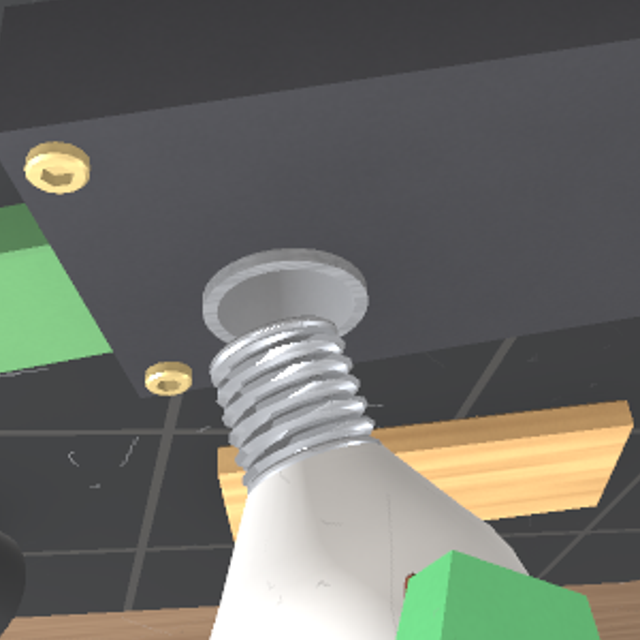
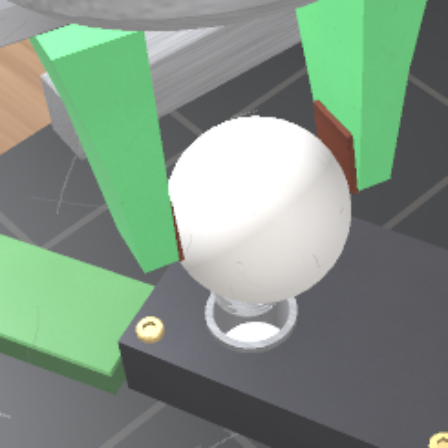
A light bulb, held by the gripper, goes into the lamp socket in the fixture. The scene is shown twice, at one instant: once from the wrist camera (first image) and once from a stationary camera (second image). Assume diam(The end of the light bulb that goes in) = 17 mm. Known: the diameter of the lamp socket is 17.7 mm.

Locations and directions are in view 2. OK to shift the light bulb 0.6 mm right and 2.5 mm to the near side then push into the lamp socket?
Not yet. Swing the light bulb's tail end 5 degrees left and 15 degrees to the far side, pivoting on its leading end. Then make that move, and guide it straight in.
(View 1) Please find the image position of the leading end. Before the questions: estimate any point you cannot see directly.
(273, 347)
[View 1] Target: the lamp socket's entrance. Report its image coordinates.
(286, 309)
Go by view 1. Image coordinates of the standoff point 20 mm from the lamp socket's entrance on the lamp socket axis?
(298, 452)
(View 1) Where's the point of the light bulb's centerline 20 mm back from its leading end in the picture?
(325, 500)
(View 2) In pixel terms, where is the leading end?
(246, 284)
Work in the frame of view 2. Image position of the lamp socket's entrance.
(251, 310)
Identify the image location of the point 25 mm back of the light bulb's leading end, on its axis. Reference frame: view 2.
(253, 238)
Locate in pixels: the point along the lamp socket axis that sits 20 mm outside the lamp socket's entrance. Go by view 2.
(246, 255)
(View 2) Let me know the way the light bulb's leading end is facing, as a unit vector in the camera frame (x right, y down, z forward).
[-0.09, 0.38, 0.92]
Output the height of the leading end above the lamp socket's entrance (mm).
6.5
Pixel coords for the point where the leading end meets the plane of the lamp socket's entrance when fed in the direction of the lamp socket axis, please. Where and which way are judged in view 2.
(247, 301)
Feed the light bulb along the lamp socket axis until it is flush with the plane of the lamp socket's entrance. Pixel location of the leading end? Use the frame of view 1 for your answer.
(270, 304)
